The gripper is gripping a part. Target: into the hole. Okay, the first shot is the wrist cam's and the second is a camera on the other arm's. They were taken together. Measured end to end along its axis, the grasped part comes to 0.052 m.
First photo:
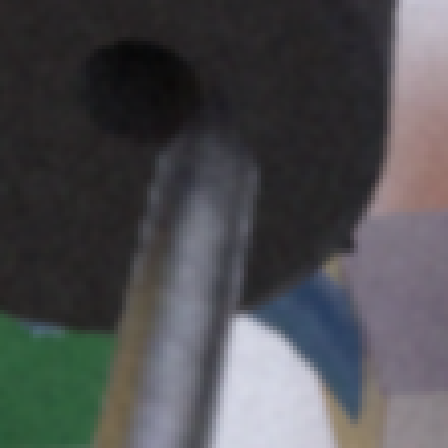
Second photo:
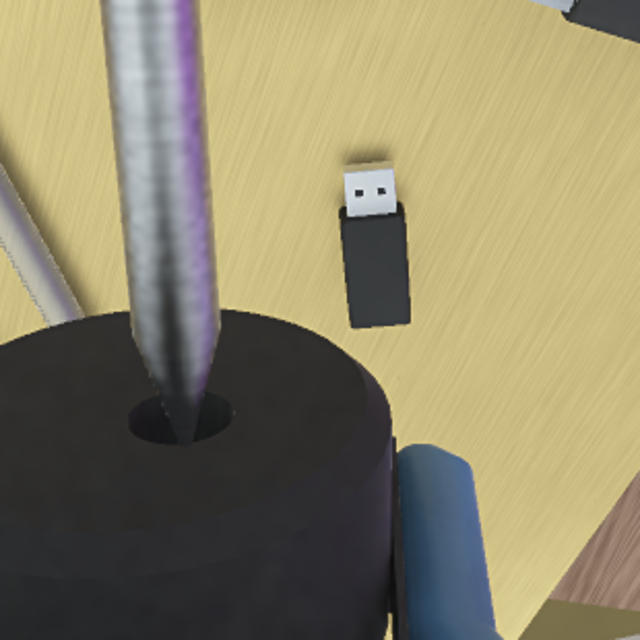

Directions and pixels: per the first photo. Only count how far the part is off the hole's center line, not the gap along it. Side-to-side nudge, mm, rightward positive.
-4.9 mm
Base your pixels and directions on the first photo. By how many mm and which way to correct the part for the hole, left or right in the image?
4.9 mm left
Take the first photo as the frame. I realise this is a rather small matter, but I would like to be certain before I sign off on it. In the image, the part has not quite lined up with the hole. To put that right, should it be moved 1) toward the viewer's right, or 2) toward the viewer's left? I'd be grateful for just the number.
2
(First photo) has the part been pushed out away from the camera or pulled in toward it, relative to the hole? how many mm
pulled in toward the camera, 2.0 mm
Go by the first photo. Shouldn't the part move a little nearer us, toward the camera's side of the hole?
No
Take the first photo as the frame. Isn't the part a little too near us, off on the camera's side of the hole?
Yes
